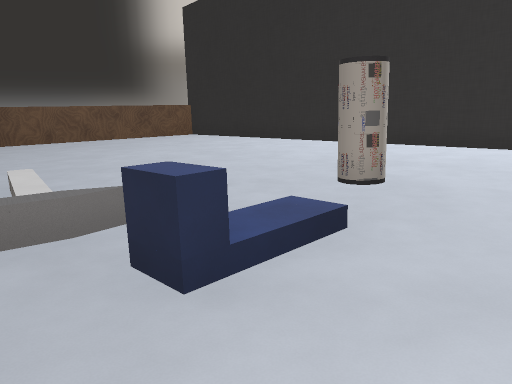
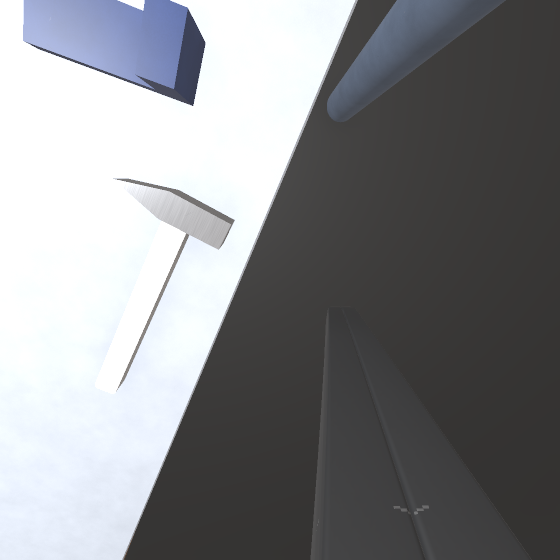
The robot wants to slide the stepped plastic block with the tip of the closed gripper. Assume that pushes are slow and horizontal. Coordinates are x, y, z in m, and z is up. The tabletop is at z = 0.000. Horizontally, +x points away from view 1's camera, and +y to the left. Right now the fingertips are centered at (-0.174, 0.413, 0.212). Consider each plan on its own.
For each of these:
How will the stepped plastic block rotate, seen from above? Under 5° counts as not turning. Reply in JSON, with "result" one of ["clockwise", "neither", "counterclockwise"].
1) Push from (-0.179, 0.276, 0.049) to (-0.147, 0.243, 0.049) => {"result": "neither"}
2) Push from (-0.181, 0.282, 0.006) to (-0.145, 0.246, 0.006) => {"result": "neither"}
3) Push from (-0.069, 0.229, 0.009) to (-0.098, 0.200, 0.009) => {"result": "clockwise"}
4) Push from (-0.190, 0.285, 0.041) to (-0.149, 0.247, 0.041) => {"result": "neither"}
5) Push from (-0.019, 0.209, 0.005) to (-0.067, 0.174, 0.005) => {"result": "clockwise"}
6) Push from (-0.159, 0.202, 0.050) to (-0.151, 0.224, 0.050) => {"result": "clockwise"}
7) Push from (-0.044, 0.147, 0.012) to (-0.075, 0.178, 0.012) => {"result": "neither"}
